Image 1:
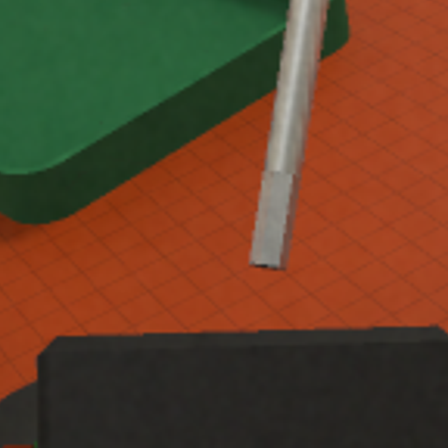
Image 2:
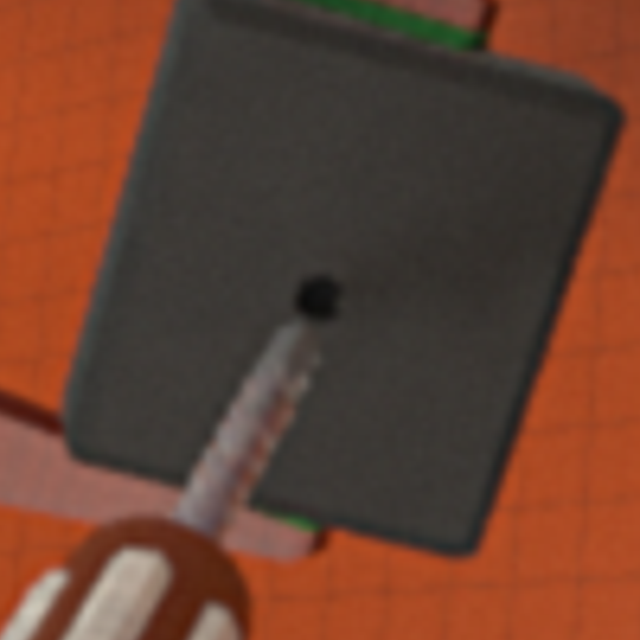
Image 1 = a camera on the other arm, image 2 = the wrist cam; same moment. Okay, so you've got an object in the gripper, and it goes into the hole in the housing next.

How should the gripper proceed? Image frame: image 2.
Tilt the object's tail end 16° right and 7° toward the top of the picture, pivoting on its leading end. Shift the object 2.7 mm right and 1.5 mm toward the top of the picture. Then guide it straight in.
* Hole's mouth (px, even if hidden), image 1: (250, 363)
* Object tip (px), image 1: (267, 268)
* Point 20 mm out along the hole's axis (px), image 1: (242, 182)
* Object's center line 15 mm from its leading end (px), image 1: (289, 127)
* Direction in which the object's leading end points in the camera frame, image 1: [-0.15, 0.99, -0.01]
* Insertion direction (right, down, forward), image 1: [0.03, 0.97, -0.25]
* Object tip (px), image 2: (298, 344)
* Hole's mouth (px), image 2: (320, 299)
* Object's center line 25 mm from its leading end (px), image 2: (235, 460)
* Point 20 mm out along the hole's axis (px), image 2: (349, 356)
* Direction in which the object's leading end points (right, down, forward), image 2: [0.31, -0.42, 0.86]
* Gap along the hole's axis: 9.6 mm
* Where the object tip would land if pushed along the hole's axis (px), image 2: (286, 317)
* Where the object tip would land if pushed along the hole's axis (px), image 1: (272, 358)
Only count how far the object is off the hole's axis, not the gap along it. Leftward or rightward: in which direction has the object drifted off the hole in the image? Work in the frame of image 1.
Rightward
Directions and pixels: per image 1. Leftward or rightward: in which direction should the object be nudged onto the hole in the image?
Leftward
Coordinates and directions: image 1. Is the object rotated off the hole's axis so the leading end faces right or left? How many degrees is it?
12° left
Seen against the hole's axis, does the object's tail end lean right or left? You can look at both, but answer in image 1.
Right
